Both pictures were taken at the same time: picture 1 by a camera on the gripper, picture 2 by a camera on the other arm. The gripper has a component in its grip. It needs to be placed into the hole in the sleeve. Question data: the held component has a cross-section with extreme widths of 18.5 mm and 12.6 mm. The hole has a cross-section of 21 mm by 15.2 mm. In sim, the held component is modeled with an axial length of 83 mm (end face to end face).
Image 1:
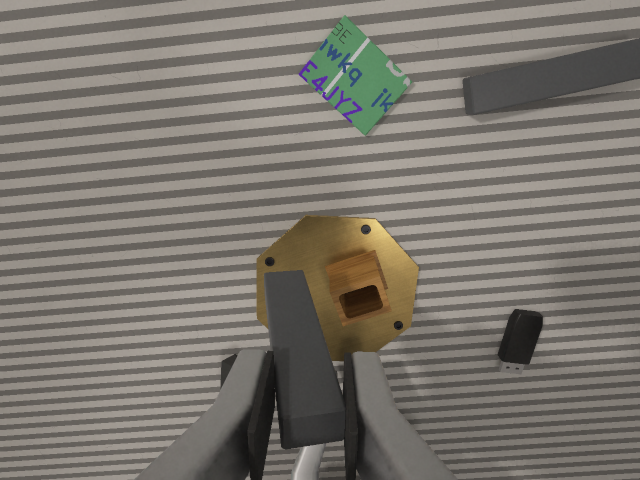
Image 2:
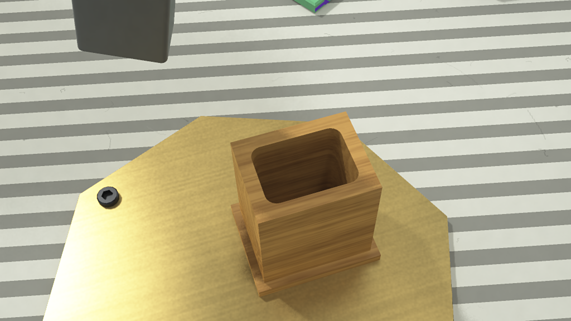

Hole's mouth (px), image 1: (360, 301)
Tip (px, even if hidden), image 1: (284, 282)
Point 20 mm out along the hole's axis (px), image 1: (364, 321)
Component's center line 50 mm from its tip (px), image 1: (298, 352)
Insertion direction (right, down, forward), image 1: [0.01, -0.32, 0.95]
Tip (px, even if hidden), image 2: (127, 35)
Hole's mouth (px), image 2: (304, 164)
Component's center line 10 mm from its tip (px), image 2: (126, 3)
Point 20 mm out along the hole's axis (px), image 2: (304, 106)
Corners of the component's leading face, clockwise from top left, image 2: (91, 8), (171, 22), (163, 63), (80, 50)
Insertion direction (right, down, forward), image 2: [0.02, 0.56, 0.83]
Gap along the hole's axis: 18.6 mm
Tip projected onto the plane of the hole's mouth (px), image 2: (144, 92)
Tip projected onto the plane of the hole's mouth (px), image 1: (287, 266)
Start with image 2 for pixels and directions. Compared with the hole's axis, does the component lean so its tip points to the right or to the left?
Left
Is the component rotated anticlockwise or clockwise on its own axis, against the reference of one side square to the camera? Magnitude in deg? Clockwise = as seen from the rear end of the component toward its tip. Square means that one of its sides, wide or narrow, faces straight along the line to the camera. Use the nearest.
Clockwise, 11°
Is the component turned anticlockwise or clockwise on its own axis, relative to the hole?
Clockwise
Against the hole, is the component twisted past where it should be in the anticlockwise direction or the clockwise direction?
clockwise
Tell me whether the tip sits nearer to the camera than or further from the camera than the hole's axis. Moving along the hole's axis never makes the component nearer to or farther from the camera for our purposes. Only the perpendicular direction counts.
Further
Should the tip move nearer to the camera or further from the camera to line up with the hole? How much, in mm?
Nearer, 27.4 mm
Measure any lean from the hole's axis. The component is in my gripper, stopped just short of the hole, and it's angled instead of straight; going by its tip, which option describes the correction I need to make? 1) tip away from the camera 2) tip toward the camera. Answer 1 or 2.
2
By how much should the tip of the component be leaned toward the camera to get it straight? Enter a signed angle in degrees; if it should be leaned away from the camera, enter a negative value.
7°
